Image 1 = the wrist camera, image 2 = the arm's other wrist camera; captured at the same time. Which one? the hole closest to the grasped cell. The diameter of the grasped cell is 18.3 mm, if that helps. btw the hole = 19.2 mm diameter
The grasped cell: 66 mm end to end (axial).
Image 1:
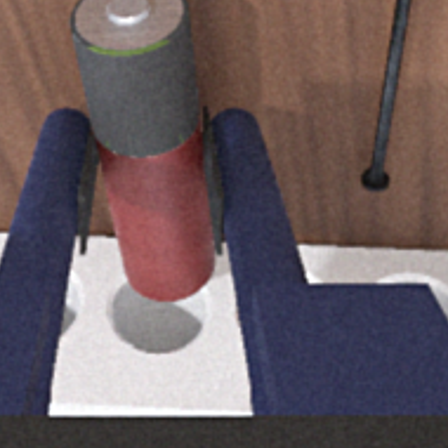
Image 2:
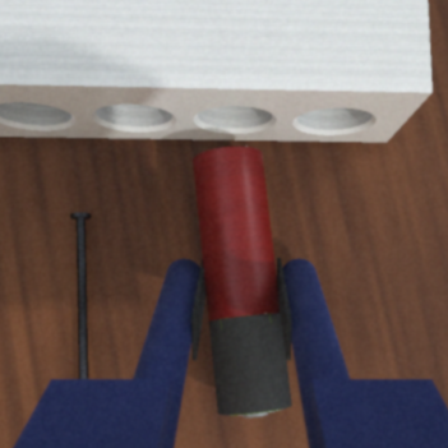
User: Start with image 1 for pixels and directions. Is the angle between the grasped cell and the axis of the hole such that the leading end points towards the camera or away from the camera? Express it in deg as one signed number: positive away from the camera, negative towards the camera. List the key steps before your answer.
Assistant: Leading end at [169, 263]
50 mm back along its center line: [140, 83]
If it were straight, that would be at [173, 80]
The difference has a component of 2.5 px towards the camera
At about 4.24 px/mm, that's 2.5 / 4.24 = 0.6 mm
Its rear end leans asin(0.6 / 50) = 1° that way, so its leading end points away from the camera
Answer: +1

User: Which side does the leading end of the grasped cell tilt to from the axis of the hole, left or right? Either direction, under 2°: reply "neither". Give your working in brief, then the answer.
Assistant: Leading end at [169, 263]
50 mm back along its center line: [140, 83]
If it were straight, that would be at [173, 80]
The difference has a component of 33.3 px left
At about 6.16 px/mm, that's 33.3 / 6.16 = 5.4 mm
Its rear end leans asin(5.4 / 50) = 6° that way, so its leading end points right
Answer: Right

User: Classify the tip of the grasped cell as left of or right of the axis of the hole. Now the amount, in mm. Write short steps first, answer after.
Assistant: Leading end at [169, 263], hole at [159, 306]
Gap along the axis ≈ 8.0 mm
Pushed straight in, it lands at [169, 287]
Its miss has a component of 9.6 px right
Scale that way ≈ 4.95 px/mm
Offset = 9.6 / 4.95 = 1.9 mm
Answer: 1.9 mm right

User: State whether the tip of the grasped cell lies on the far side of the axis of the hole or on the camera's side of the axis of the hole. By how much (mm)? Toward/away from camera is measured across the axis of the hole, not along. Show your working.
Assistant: Image 1: leading end at [169, 263], hole at [159, 306]
Image 2: leading end at [227, 156], hole at [235, 120]
Let g be the gap along the axis, d the offset away from image 1's camera, and s the offset to the right in image 1
s ≈ 1.9 mm
In image 1 it looks 8.3 mm out along the axis: 0.55 g + 0.84 d - 0.01 s = 8.3
In image 2 it looks 9.1 mm out along the axis: 0.95 g + 0.32 d = 9.1
Solving: g = 8.0 mm, d = 4.7 mm
Answer: 4.7 mm to the far side

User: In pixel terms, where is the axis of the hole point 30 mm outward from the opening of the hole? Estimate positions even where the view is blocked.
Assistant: [160, 211]

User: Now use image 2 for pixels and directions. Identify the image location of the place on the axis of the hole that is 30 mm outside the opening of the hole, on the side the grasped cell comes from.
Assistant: [234, 236]

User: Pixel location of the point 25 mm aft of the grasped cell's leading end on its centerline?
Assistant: [237, 250]

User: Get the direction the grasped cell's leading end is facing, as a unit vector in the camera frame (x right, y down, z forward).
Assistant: [-0.11, -0.98, 0.17]

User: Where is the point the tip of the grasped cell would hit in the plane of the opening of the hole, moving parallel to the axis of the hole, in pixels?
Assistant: [227, 126]
